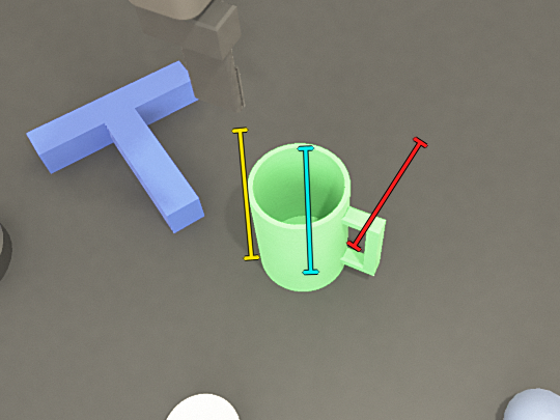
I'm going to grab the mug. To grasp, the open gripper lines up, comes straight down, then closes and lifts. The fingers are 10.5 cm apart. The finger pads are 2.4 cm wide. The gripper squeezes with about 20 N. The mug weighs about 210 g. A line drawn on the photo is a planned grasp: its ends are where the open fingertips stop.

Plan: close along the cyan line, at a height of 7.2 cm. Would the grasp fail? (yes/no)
no
